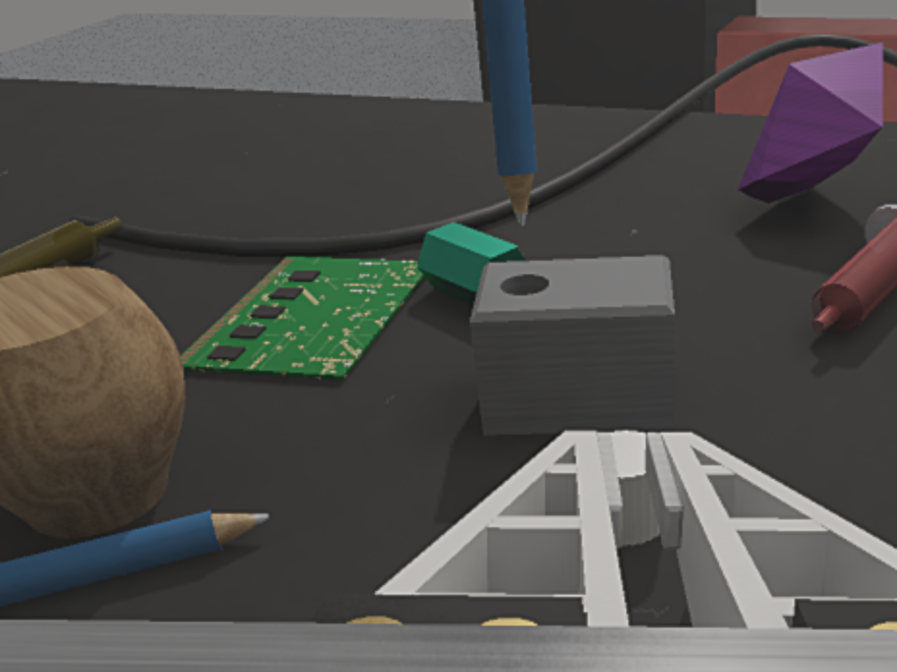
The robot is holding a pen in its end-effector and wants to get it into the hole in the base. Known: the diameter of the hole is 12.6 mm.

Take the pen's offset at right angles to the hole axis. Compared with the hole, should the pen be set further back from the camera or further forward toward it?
Further back

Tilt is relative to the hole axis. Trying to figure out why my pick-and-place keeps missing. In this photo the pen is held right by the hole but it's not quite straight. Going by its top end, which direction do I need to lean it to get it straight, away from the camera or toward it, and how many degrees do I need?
Toward the camera, 14°

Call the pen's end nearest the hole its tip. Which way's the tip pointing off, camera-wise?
Toward the camera.

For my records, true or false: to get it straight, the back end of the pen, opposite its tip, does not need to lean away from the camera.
True
